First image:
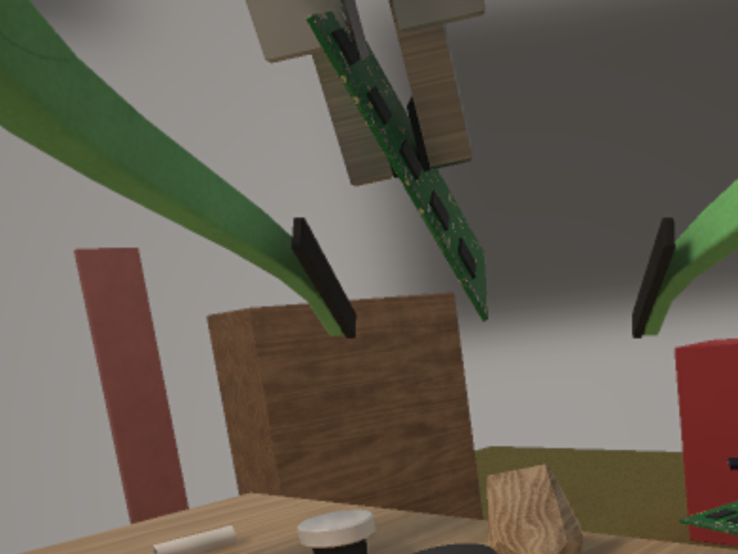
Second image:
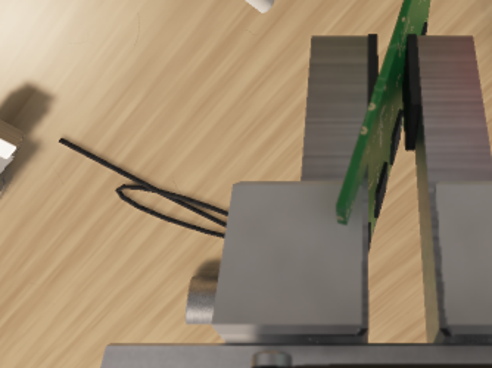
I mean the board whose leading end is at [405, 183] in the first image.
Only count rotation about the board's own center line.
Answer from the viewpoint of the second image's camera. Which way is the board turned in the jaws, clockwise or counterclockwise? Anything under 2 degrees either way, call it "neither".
clockwise

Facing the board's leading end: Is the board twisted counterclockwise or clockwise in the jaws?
counterclockwise

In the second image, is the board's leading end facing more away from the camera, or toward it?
away

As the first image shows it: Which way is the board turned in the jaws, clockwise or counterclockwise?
counterclockwise

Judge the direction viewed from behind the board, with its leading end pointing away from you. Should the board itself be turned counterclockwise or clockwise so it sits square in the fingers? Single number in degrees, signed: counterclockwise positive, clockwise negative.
16.2
